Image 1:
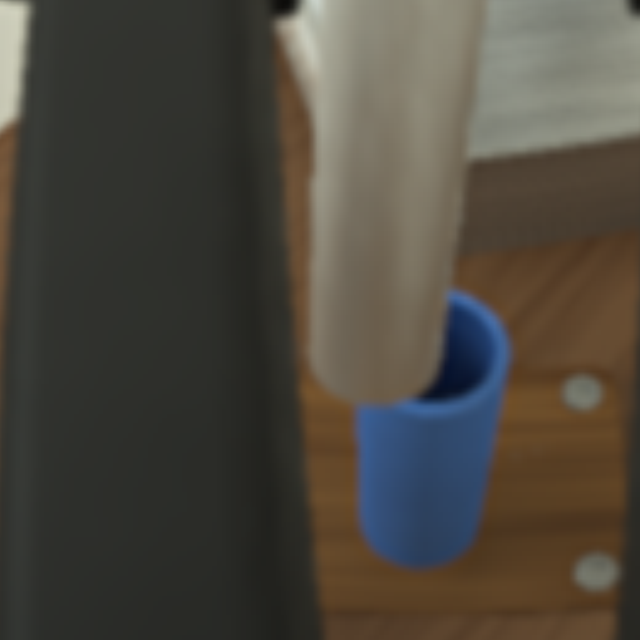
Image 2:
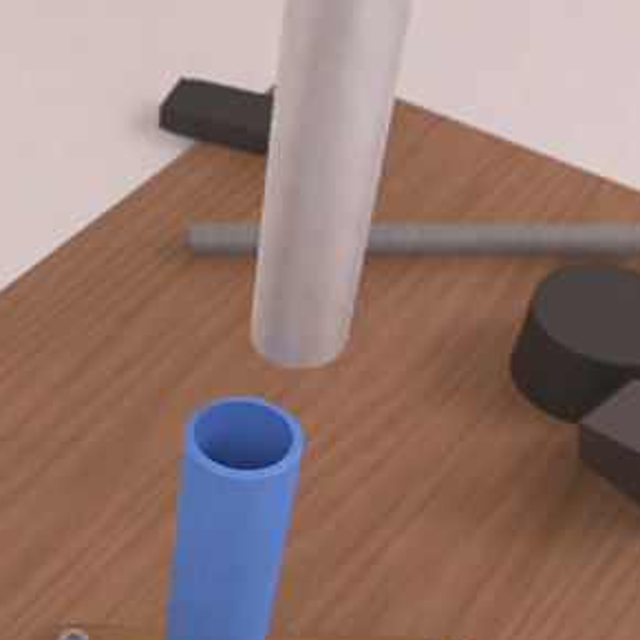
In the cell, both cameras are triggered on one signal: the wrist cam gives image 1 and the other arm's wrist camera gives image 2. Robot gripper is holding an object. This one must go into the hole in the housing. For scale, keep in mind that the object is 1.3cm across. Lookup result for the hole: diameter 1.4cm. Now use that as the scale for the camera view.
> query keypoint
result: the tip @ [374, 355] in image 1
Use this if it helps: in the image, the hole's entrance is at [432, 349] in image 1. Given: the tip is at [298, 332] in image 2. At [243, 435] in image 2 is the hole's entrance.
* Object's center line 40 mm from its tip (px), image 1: [395, 106]
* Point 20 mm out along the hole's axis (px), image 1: [438, 270]
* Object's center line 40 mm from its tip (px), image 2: [338, 67]
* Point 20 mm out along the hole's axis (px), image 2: [260, 318]
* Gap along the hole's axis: 12.8 mm
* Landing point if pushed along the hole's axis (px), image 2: [285, 404]
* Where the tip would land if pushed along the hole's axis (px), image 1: [374, 400]
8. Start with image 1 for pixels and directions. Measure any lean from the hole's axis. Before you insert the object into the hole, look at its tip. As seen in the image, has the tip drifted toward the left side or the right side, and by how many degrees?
The left side, 2 degrees
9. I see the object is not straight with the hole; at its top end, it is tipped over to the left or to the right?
It is tipped to the right.
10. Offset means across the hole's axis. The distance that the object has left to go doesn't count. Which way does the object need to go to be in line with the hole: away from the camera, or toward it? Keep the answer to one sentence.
It needs to go away from the camera.
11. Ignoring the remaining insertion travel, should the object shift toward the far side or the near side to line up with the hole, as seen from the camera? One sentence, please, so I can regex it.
It should shift toward the far side.
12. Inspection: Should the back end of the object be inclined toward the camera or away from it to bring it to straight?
The back end should be inclined 8° toward the camera.
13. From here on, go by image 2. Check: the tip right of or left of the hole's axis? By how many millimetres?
Right, 5.3 mm
